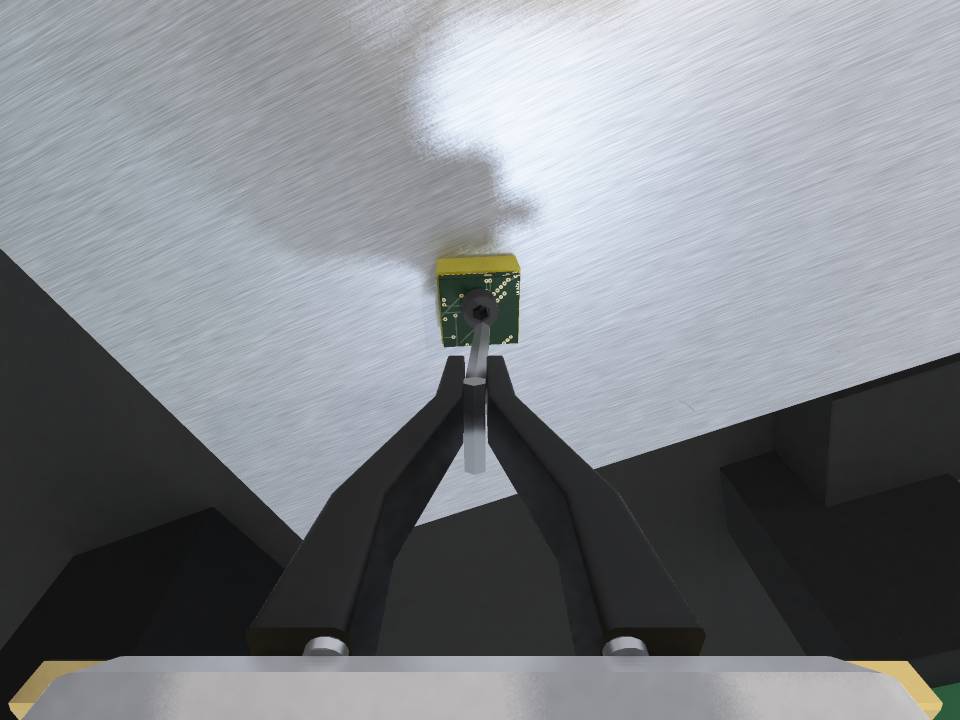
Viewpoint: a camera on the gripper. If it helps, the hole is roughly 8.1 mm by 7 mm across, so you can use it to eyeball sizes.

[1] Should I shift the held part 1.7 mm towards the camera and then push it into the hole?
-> No. Tilt the held part's rear end 4° right and 14° away from the camera, pivoting on its tip. Then make that move, and guide it straight in.
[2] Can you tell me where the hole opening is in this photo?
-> (480, 313)
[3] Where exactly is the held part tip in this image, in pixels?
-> (482, 329)
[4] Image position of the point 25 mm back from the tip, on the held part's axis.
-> (480, 346)
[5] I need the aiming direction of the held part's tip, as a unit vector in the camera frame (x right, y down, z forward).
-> [0.05, -0.34, 0.94]
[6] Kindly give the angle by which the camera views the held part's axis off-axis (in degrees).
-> 15
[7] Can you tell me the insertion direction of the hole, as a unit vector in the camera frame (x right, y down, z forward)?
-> [-0.06, -0.55, 0.84]
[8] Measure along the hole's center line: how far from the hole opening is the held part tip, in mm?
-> 12.6 mm
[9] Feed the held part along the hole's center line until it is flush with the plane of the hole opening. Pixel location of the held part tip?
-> (480, 316)
